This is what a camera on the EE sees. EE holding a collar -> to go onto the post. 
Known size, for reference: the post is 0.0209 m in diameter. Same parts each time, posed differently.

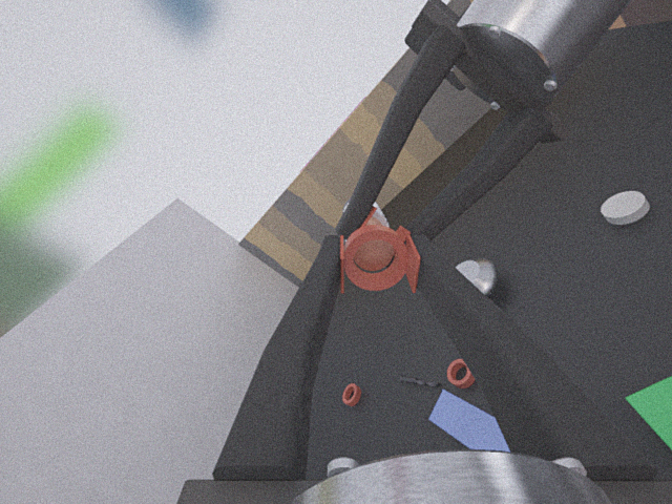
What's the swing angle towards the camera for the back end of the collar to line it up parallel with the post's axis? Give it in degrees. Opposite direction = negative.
0
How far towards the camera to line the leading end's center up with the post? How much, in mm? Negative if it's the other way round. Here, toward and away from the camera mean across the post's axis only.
0.0
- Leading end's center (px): (373, 253)

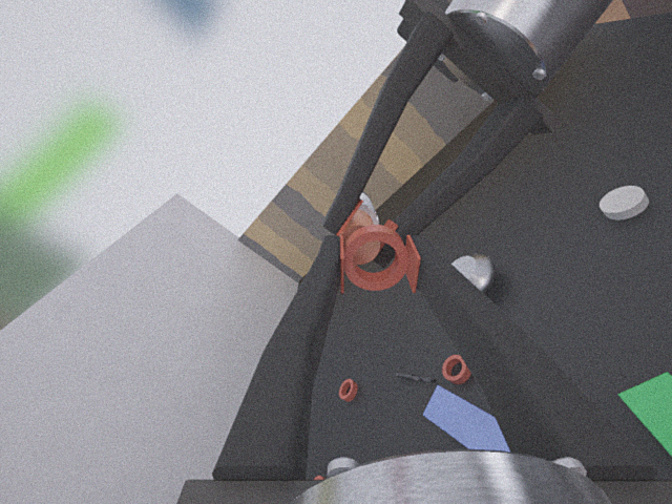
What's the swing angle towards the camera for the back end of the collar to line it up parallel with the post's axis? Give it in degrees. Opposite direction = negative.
2
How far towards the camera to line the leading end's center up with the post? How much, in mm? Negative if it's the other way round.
5.5
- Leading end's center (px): (374, 253)
